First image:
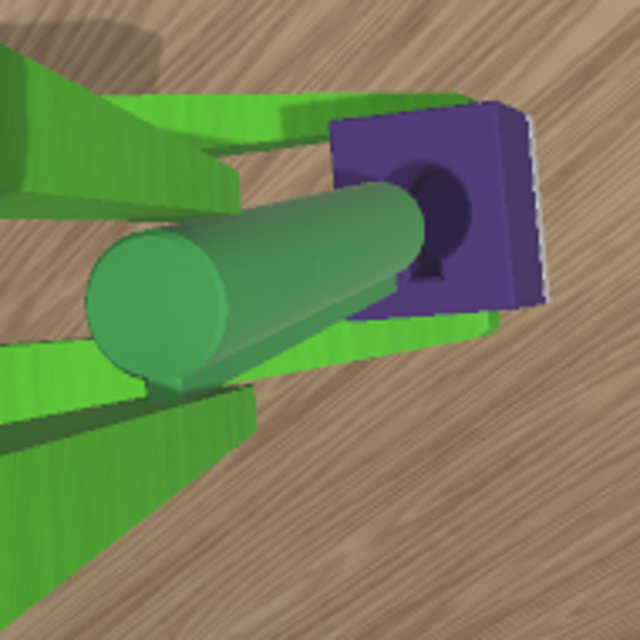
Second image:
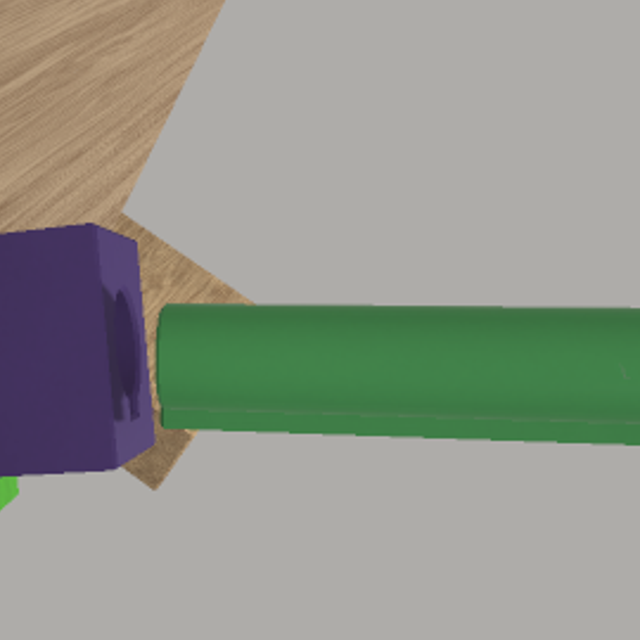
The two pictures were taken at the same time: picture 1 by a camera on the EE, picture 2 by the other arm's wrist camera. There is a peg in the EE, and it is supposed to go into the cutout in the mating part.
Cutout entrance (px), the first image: x=418, y=212
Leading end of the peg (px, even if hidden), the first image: x=378, y=228
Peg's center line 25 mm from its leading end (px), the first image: x=320, y=249
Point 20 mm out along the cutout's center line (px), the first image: x=370, y=207
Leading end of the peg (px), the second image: x=162, y=356
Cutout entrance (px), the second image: x=128, y=343
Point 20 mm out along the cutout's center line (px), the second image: x=305, y=327
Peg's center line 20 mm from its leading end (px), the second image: x=350, y=360
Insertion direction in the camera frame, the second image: [-0.97, 0.10, 0.24]
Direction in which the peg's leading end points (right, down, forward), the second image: [-0.98, -0.01, 0.21]
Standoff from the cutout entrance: 0.0045 m
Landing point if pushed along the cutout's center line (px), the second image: x=122, y=359
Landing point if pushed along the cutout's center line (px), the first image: x=389, y=229

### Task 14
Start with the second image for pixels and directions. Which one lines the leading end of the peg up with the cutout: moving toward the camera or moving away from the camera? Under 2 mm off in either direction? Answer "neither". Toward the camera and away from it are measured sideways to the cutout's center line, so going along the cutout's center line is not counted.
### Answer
Away

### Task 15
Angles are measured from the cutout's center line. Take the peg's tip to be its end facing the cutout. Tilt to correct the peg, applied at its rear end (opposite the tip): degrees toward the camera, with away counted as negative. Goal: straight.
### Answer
2.4°

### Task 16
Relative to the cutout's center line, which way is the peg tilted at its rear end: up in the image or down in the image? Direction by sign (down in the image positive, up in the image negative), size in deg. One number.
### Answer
6.0

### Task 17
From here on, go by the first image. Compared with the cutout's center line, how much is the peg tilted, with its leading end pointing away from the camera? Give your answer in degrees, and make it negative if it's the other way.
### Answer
3.2
